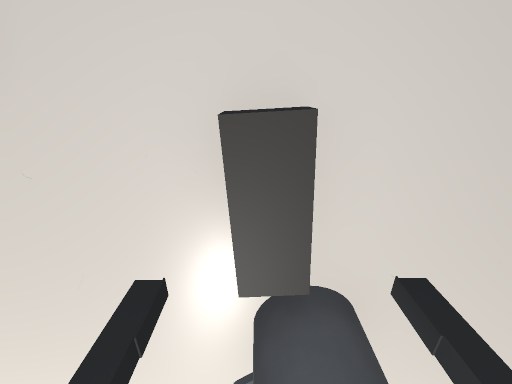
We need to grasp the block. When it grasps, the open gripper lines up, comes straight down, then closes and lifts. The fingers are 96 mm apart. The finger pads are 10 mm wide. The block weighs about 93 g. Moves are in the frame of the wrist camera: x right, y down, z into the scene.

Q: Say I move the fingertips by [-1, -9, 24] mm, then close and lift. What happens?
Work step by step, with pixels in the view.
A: Open fingertips: [182, 250] and [363, 249]
Their height above the table: 27 mm
Way in: clear.
Between the pads: nothing. They close 5 mm short of it.
Answer: The fingers miss it, and close on air.

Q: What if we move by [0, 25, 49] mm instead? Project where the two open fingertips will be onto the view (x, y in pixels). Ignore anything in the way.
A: [196, 295] and [347, 294]

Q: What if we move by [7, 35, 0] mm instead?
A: [184, 368] and [410, 366]

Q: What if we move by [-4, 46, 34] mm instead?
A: [182, 342] and [350, 341]
